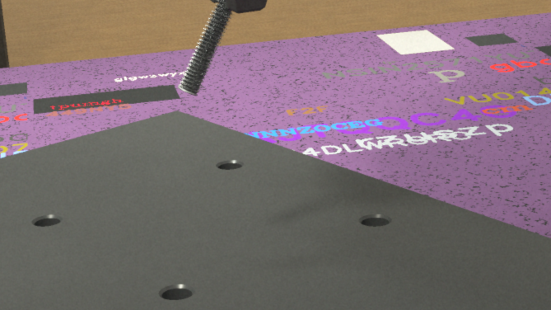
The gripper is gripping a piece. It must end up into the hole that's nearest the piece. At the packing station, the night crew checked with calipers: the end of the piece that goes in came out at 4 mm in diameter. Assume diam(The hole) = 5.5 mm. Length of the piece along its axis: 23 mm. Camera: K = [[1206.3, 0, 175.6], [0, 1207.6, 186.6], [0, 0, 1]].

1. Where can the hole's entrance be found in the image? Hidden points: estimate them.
(176, 292)
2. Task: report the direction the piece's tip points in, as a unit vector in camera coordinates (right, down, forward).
[-0.41, 0.90, 0.17]
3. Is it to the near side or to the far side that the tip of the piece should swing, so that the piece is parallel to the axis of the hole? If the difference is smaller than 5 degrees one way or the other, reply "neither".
far side
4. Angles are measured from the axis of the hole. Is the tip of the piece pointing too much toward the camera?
Yes
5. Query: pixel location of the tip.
(187, 91)
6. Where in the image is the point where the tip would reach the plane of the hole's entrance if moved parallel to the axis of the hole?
(200, 266)
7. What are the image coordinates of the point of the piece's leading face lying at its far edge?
(186, 90)
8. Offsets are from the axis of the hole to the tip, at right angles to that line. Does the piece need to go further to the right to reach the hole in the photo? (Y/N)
N
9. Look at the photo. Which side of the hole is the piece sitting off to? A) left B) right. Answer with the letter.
B
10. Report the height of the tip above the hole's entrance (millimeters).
34 mm
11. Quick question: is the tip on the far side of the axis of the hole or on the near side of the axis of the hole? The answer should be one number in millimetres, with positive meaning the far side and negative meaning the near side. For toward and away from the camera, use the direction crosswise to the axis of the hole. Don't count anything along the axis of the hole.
11
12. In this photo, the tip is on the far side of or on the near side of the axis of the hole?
far side
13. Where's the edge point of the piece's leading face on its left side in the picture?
(177, 87)
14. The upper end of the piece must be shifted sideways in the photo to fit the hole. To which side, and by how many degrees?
Left, 28.4°
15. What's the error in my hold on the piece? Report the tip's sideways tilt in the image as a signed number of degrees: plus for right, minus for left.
-28.4°
